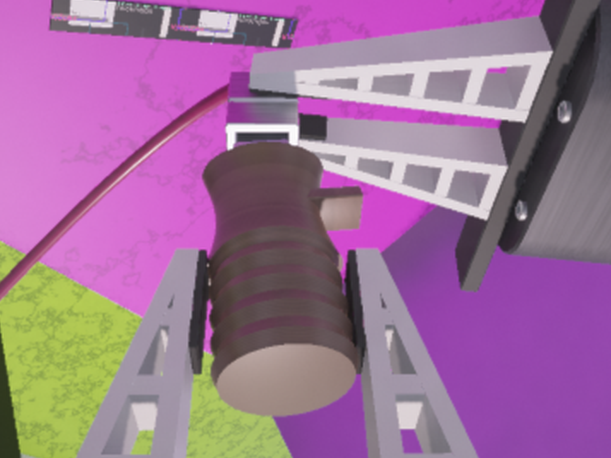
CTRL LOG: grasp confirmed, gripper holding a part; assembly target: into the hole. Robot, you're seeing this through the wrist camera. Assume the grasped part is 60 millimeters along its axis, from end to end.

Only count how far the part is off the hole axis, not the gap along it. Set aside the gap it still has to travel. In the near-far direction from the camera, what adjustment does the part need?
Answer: Move it farther from the camera.
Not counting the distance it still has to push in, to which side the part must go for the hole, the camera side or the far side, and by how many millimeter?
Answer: To the far side, 6.9 mm.
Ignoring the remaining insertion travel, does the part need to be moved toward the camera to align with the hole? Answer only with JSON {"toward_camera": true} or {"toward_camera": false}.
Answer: {"toward_camera": false}
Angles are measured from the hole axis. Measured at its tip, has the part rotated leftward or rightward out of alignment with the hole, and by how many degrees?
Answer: Leftward, 5°
